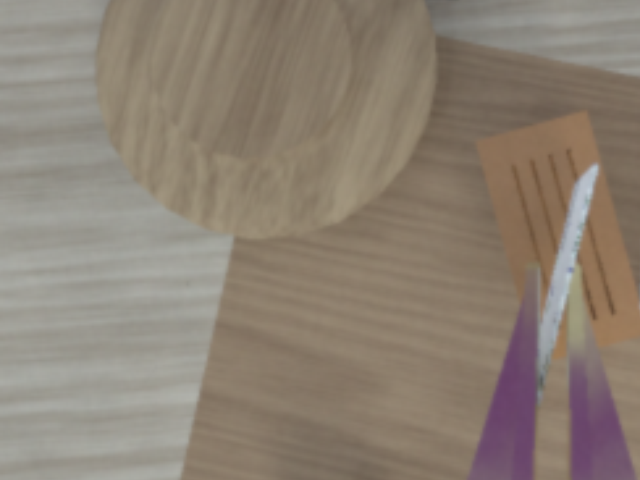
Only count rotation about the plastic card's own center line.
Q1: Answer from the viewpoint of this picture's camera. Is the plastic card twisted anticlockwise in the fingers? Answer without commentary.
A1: no
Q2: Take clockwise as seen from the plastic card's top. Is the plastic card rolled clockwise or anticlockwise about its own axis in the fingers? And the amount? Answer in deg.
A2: 14° clockwise
